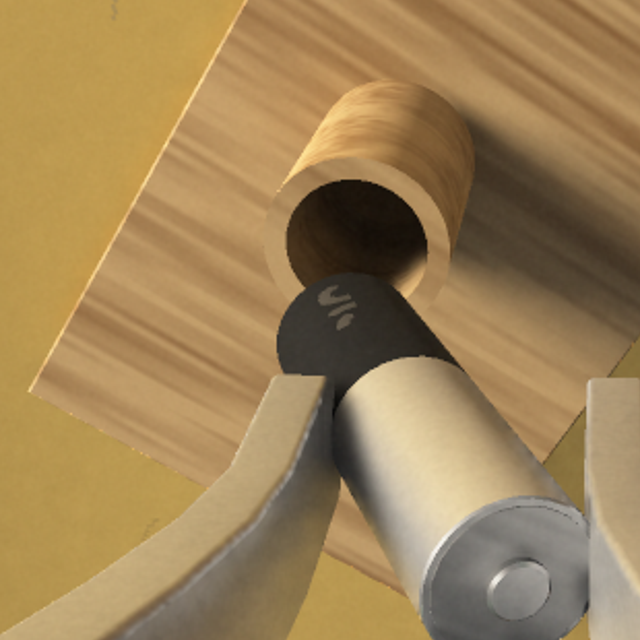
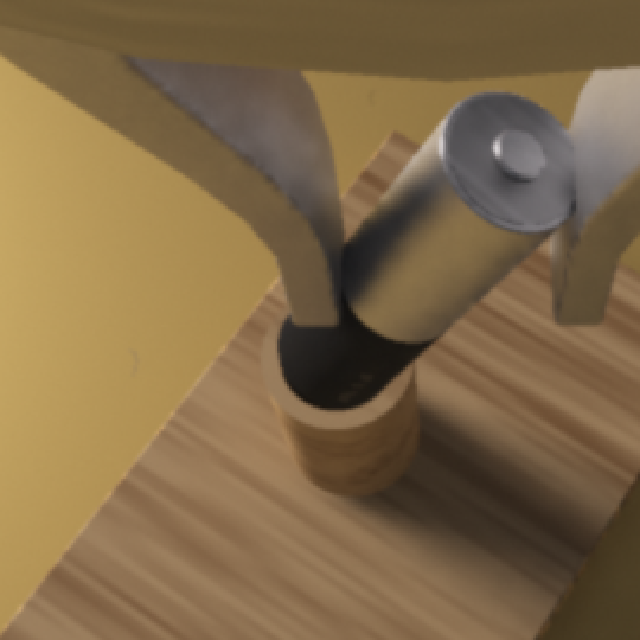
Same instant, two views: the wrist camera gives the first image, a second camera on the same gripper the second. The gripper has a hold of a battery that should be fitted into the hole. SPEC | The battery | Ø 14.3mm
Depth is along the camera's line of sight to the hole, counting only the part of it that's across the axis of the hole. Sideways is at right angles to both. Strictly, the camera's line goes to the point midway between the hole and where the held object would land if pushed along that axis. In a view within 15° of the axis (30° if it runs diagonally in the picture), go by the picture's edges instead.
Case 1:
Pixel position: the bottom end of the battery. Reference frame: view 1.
[346, 338]
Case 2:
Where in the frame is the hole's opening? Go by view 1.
[356, 247]
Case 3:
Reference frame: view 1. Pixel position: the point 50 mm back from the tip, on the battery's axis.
[514, 585]
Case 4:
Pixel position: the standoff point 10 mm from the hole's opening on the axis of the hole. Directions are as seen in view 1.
[341, 282]
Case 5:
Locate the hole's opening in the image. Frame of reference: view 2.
[337, 356]
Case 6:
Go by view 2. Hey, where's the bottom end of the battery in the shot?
[333, 353]
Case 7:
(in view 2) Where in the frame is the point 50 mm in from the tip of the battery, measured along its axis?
[515, 159]
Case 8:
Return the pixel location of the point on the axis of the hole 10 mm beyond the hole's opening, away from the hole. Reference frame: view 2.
[331, 327]
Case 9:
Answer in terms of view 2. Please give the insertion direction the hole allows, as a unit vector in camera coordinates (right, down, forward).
[0.00, 0.38, 0.92]
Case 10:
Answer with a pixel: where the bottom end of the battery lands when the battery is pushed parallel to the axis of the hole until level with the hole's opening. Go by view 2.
[341, 390]
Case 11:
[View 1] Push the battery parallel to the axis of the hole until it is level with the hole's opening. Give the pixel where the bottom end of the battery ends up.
[366, 289]
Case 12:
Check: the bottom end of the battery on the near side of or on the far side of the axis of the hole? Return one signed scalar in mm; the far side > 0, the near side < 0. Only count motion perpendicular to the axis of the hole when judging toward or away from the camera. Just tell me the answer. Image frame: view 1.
4.1
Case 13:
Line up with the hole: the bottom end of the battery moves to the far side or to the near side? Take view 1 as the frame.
near side
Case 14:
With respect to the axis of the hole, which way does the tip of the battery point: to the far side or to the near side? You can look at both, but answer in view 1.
far side
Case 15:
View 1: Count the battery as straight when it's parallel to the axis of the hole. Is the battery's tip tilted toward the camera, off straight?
No.
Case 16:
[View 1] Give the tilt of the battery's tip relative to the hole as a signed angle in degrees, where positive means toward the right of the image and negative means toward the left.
-21°
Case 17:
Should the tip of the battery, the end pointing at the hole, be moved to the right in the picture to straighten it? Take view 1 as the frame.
Yes
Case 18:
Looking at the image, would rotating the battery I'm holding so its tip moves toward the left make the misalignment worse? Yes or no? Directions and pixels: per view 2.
Yes
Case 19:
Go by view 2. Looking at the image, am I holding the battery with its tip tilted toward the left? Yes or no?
Yes
